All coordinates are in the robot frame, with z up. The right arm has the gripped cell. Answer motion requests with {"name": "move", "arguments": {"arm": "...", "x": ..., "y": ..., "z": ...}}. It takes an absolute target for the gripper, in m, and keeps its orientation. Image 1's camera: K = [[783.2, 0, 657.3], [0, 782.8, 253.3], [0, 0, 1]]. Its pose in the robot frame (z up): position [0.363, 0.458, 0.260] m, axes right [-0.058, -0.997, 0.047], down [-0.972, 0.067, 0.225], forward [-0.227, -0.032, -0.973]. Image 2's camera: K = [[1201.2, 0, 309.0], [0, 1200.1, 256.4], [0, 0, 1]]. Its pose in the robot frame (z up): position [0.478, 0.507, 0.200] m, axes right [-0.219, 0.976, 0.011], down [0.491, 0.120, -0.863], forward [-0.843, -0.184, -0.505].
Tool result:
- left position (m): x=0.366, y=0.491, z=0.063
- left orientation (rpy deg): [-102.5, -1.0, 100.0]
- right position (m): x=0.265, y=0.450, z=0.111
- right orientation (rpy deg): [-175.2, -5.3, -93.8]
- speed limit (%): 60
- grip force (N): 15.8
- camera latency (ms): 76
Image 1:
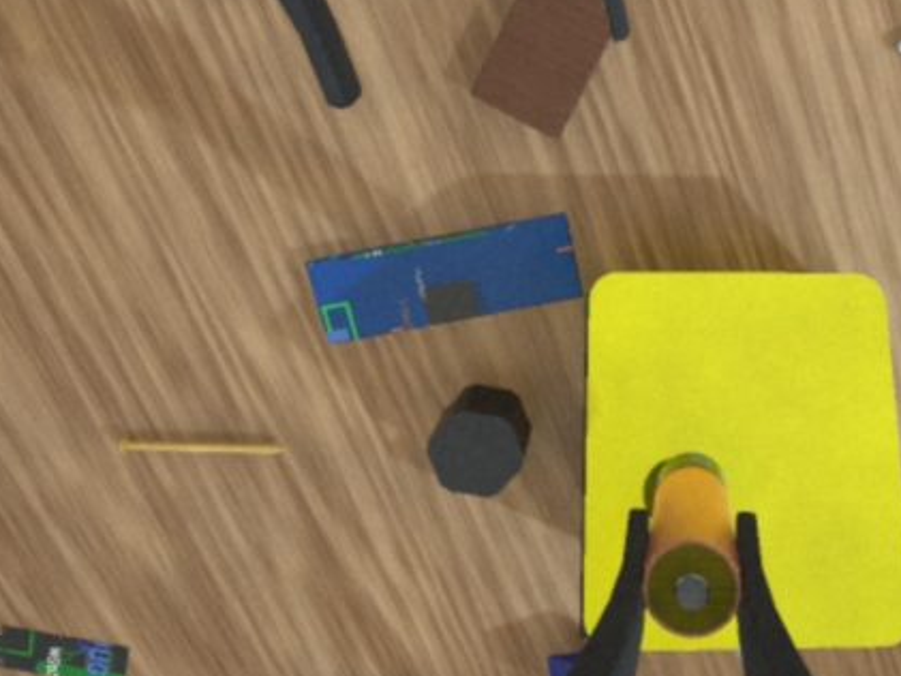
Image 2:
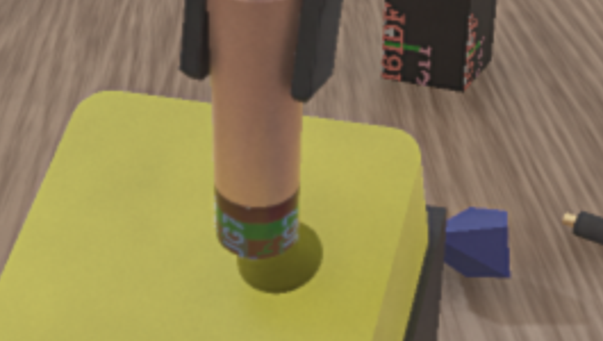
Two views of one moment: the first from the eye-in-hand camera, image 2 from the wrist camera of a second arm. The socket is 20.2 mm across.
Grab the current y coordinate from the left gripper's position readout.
0.491 m
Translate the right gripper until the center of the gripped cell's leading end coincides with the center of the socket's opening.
{"name": "move", "arguments": {"arm": "right", "x": 0.257, "y": 0.453, "z": 0.101}}
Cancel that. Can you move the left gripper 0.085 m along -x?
{"name": "move", "arguments": {"arm": "left", "x": 0.281, "y": 0.491, "z": 0.063}}
